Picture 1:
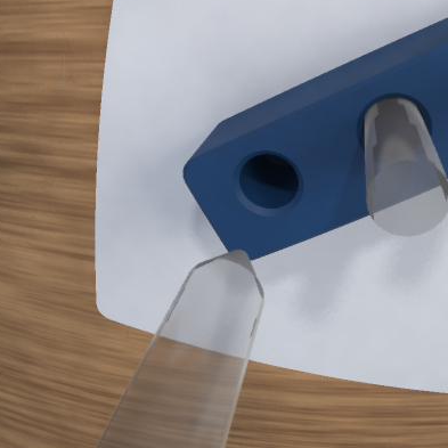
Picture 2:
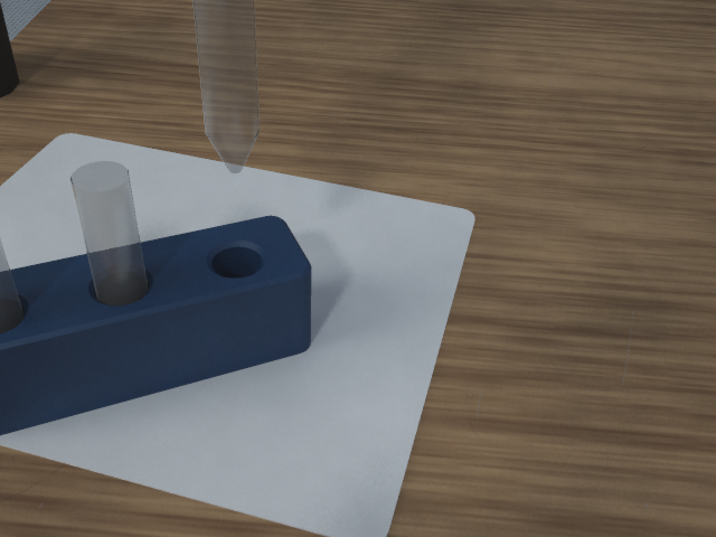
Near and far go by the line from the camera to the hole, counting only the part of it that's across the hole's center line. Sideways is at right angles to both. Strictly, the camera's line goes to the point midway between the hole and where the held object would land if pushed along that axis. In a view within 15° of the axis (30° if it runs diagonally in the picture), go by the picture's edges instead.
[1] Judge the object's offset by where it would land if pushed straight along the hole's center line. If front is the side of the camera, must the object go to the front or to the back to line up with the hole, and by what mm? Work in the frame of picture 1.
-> To the front, 3 mm.

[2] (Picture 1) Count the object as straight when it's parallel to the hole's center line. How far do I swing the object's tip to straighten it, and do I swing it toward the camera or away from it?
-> 2.1°, toward the camera

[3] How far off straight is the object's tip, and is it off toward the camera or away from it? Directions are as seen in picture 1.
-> 2.1°, away from the camera
